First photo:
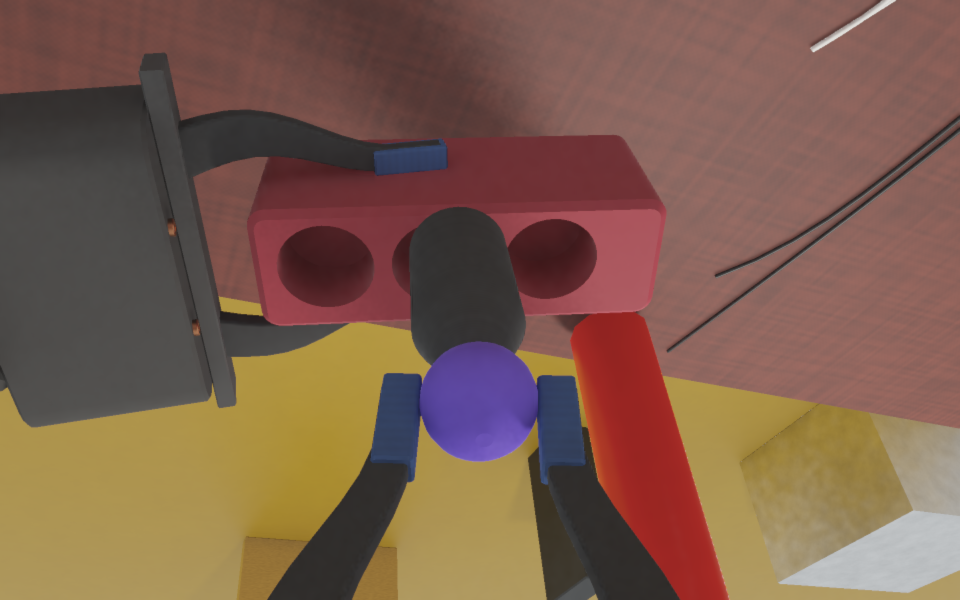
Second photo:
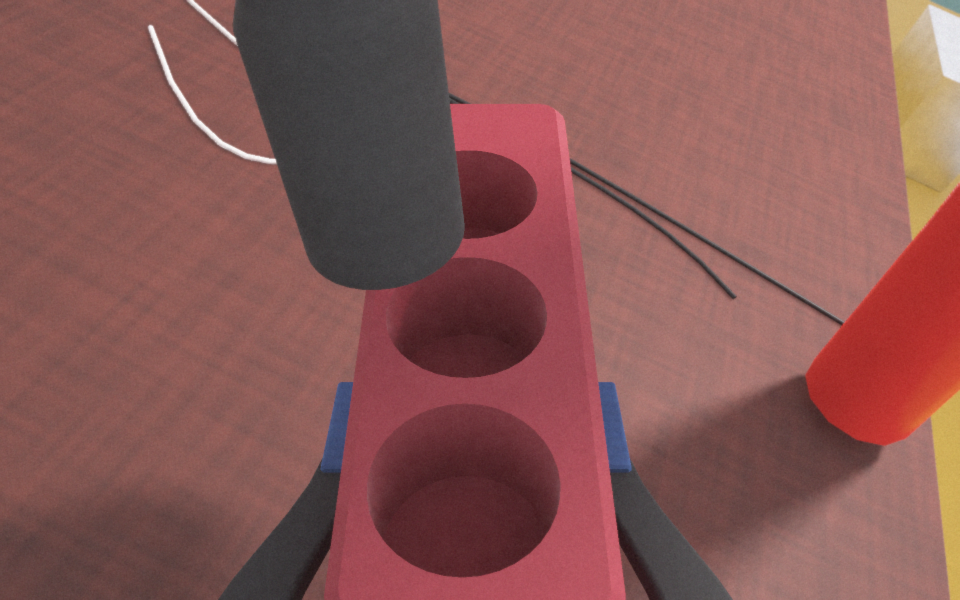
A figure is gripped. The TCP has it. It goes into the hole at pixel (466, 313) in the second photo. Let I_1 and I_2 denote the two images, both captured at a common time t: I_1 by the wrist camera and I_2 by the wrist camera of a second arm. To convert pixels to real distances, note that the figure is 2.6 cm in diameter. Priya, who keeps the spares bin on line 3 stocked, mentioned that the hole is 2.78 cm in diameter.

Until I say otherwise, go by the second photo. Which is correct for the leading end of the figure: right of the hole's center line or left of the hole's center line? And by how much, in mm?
Left, 12.6 mm
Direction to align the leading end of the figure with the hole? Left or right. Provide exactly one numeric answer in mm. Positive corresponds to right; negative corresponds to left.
12.6
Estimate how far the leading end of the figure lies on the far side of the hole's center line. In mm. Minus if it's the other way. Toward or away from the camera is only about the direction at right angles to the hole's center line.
5.7
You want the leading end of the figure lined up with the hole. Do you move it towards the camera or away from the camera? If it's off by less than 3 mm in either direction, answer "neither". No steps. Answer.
Towards
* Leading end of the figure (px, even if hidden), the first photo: (458, 250)
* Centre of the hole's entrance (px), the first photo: (439, 264)
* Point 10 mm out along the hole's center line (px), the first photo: (441, 282)
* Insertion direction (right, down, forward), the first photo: [-0.09, -0.57, 0.82]
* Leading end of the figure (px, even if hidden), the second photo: (385, 234)
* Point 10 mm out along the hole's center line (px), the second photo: (465, 272)
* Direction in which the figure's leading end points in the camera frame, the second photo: [0.07, 0.68, 0.73]
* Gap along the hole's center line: 14.3 mm
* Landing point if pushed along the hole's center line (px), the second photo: (392, 294)
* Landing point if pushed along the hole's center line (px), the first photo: (454, 224)
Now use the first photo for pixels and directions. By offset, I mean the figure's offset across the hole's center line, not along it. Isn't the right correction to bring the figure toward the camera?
No
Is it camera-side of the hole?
Yes.
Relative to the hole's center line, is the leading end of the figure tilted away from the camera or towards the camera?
Away
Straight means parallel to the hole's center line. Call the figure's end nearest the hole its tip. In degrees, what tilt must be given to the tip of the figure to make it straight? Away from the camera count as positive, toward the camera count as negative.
-4.3°
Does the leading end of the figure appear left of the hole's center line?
No
